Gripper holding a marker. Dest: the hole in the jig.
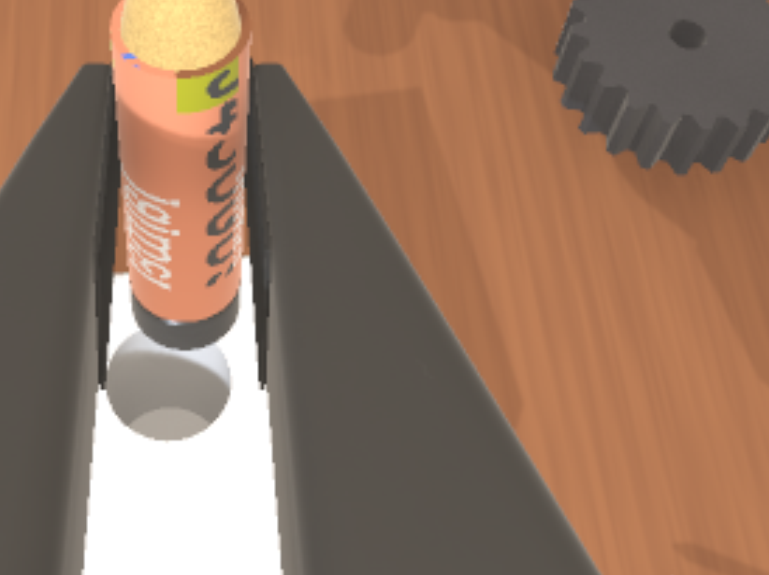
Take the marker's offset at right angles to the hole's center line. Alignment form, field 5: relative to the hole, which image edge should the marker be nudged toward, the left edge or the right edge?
Left edge
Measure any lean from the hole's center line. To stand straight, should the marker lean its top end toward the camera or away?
toward
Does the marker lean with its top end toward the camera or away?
away
